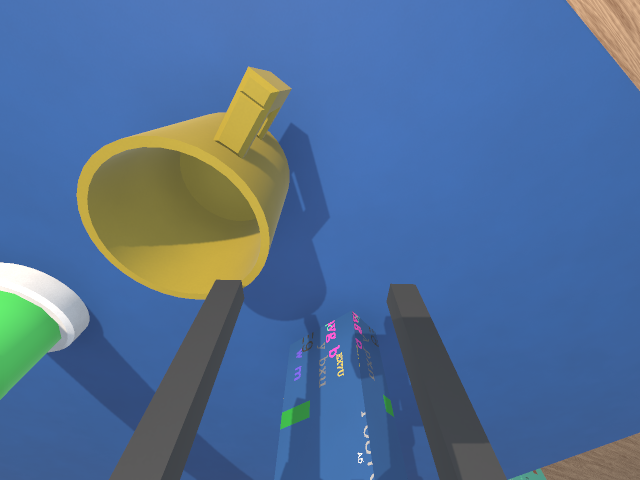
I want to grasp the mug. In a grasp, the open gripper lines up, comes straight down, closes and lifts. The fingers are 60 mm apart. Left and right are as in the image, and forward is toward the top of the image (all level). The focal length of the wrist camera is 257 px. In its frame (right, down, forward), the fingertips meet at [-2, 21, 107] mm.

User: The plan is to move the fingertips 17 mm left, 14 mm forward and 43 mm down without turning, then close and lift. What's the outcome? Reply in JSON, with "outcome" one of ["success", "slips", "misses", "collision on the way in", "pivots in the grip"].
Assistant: {"outcome": "success"}
